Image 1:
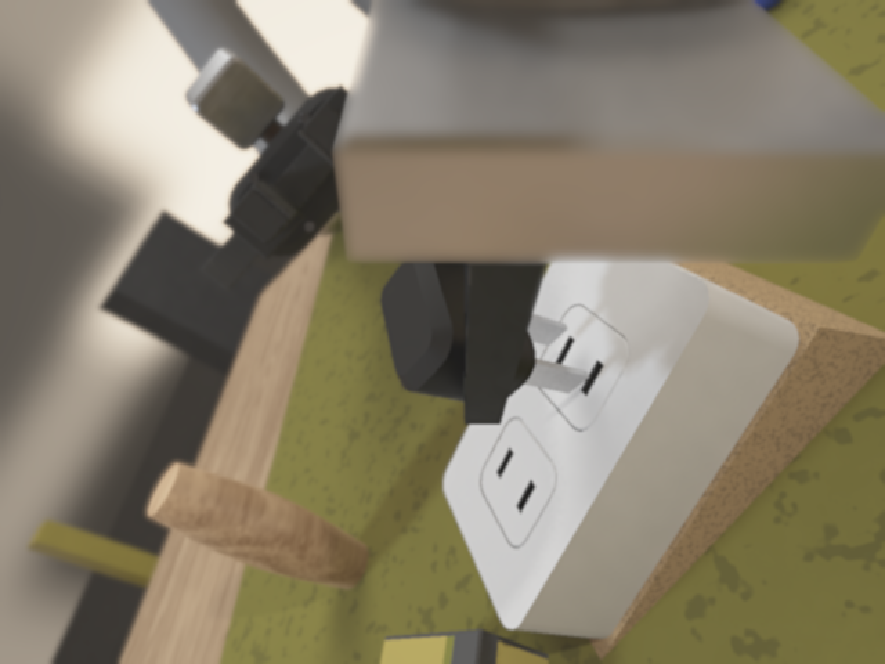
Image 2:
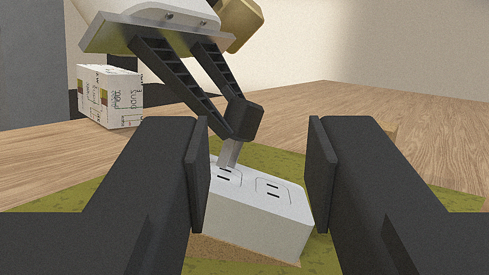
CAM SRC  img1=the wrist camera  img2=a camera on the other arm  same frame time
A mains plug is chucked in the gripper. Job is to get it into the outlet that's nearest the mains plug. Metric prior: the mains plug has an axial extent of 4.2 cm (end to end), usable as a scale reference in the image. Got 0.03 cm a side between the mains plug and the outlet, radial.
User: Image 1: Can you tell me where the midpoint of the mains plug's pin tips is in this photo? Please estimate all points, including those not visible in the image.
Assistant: (568, 358)
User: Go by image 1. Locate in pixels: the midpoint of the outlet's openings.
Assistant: (577, 364)
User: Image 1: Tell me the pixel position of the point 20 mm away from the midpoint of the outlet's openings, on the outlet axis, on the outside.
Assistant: (501, 338)
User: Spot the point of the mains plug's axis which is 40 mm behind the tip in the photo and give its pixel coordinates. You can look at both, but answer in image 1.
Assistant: (412, 317)
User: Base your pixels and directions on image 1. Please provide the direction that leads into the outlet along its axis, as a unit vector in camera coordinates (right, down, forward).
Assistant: [0.87, 0.29, 0.40]
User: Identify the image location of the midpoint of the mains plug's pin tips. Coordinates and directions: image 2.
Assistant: (225, 167)
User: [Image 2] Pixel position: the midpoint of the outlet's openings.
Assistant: (224, 173)
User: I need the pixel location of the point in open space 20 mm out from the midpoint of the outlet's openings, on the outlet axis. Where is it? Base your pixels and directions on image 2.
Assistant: (235, 143)
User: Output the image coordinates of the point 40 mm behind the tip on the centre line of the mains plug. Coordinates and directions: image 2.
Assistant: (247, 103)
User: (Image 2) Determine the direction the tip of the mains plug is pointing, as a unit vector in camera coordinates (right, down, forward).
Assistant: [-0.34, 0.94, 0.09]
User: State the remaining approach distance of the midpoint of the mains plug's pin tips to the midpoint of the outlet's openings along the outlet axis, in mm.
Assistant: 3.7 mm
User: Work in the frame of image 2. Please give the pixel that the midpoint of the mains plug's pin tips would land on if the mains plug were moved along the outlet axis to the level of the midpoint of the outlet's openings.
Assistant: (223, 172)
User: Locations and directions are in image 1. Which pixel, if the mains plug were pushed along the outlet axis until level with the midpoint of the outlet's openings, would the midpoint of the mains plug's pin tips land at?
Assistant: (581, 363)
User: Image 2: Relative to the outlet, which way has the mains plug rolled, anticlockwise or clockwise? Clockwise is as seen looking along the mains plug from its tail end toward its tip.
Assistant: clockwise
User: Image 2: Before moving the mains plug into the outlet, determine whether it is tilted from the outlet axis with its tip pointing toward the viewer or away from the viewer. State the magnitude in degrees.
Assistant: toward, 11°
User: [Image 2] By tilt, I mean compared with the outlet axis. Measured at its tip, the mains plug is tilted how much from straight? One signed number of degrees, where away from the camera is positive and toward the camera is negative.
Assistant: -11°
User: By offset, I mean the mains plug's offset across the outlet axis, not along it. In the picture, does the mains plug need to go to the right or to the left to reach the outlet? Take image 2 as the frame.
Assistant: It needs to go to the right.
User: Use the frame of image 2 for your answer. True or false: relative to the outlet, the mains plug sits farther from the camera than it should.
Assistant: True
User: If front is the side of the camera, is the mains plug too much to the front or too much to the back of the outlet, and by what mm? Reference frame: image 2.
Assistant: Too much to the back, 1.0 mm.
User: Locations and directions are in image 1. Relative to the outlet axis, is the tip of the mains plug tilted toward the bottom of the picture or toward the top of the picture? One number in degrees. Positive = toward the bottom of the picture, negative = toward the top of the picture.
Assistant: -3
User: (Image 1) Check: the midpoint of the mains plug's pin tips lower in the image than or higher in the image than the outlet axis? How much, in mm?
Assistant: higher, 0.6 mm
